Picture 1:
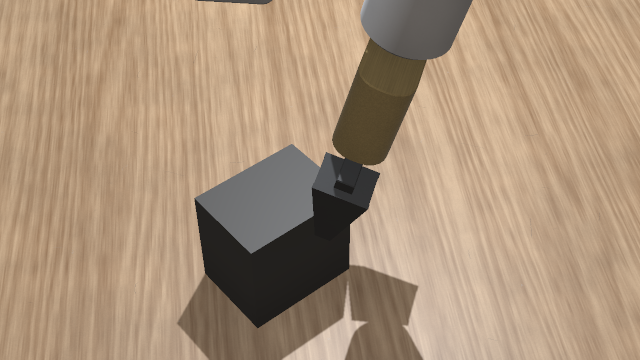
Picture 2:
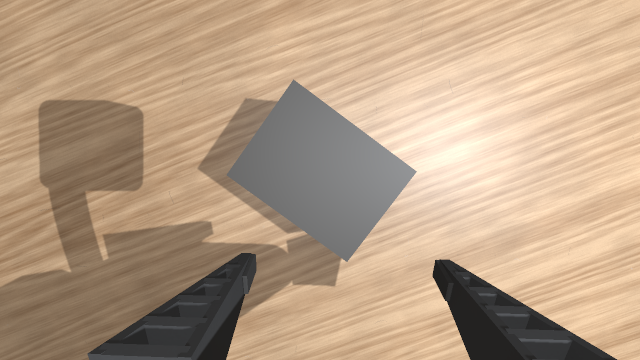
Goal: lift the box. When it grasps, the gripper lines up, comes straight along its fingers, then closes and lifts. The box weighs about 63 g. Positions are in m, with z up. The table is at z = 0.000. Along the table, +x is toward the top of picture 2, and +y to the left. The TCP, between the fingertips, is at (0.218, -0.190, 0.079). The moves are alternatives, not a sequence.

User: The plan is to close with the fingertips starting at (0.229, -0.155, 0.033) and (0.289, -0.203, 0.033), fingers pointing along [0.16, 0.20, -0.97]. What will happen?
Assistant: It's held firmly, and lifts cleanly.

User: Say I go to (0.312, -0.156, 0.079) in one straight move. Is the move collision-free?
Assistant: Yes.

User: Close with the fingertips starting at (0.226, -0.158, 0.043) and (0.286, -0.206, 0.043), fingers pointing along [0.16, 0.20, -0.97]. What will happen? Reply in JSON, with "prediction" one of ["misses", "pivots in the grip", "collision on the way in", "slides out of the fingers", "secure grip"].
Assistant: {"prediction": "secure grip"}
